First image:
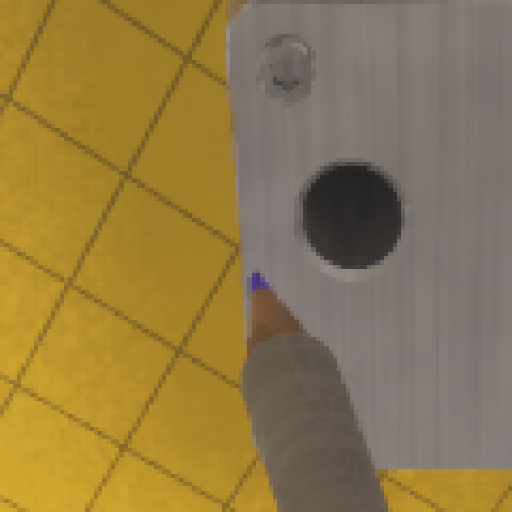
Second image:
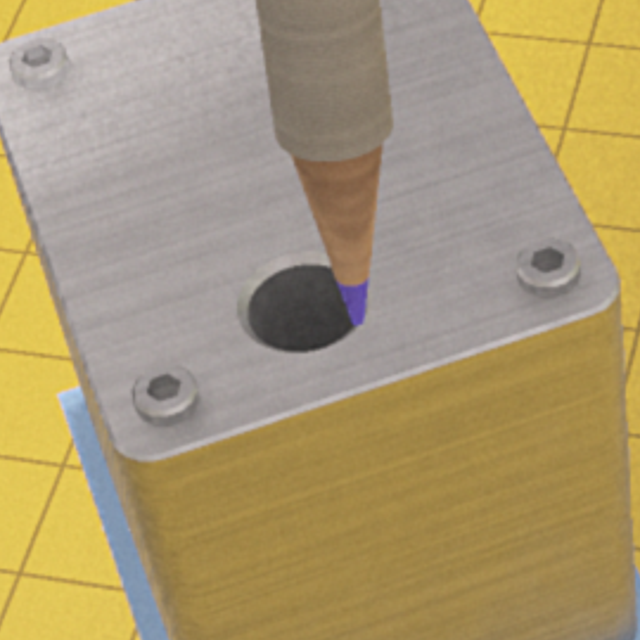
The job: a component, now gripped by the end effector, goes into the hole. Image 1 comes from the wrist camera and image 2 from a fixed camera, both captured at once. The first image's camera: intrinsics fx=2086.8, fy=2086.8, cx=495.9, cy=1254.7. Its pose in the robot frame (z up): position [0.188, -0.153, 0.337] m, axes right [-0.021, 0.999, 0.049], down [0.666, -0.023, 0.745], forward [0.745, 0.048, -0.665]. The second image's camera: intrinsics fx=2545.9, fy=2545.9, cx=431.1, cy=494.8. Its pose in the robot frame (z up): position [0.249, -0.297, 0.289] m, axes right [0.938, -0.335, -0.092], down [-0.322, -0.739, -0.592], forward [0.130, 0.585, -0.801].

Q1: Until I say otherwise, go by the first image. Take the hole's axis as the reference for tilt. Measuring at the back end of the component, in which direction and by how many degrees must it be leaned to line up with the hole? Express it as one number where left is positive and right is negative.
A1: +11°

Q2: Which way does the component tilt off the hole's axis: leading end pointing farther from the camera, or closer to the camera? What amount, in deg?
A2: Closer, 4 degrees

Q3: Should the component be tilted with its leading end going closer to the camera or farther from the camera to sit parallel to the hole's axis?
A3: Farther

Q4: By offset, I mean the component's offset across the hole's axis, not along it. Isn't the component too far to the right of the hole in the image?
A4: No

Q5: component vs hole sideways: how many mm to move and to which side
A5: 9 mm, right

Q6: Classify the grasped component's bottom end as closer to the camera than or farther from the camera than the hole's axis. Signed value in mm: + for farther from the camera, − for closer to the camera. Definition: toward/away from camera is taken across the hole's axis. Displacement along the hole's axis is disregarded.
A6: +3

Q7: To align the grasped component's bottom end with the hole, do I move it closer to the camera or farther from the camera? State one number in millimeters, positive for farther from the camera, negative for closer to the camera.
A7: -3
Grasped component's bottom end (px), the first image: (255, 276)
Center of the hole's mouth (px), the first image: (352, 221)
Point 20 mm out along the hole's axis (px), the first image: (353, 313)
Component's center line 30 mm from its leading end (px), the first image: (313, 449)
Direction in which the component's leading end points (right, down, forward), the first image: [-0.24, -0.78, 0.58]
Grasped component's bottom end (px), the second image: (358, 322)
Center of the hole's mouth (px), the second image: (303, 301)
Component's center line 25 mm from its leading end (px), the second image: (325, 55)
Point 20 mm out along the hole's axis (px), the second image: (269, 134)
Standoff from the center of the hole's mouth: 6 mm
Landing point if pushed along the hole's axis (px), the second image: (367, 370)
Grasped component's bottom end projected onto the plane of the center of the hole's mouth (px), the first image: (257, 248)

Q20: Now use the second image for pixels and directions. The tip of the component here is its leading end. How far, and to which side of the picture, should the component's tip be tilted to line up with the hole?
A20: 2° to the right

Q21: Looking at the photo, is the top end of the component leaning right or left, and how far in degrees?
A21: Right, 2°
